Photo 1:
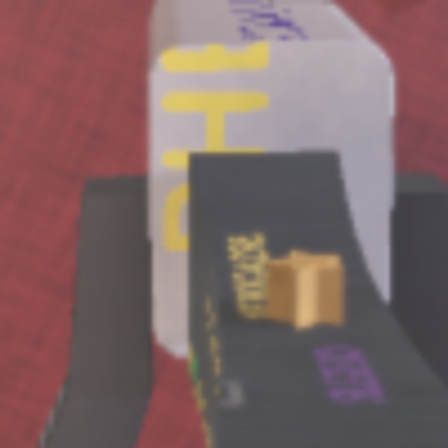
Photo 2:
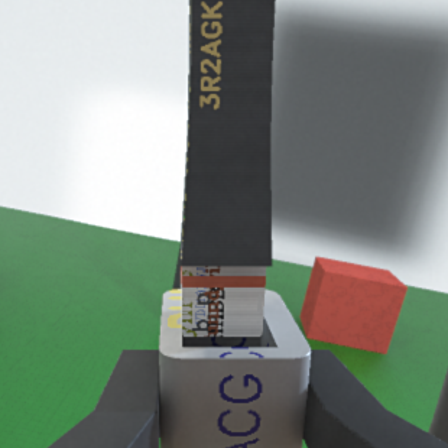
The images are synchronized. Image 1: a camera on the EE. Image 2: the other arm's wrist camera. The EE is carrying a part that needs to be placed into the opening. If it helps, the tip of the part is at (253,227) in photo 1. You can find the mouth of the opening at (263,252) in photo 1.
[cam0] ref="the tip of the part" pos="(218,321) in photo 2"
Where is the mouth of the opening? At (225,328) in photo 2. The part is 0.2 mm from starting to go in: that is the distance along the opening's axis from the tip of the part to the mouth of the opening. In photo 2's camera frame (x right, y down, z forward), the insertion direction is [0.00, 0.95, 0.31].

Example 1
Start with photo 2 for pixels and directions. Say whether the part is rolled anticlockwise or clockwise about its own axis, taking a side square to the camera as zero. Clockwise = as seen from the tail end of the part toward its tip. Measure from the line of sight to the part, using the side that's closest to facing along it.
Anticlockwise
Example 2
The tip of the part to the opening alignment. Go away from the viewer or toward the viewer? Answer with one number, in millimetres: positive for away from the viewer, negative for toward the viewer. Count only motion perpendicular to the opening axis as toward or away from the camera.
-3
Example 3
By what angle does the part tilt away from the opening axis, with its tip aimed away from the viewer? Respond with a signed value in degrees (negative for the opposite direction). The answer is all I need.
0
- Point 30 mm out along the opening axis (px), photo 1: (287,351)
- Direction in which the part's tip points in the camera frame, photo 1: [0.01, -0.24, 0.97]
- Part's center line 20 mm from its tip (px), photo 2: (221,210)
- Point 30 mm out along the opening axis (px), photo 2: (231,150)
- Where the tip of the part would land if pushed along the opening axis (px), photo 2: (218,322)
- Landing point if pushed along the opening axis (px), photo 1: (253,226)
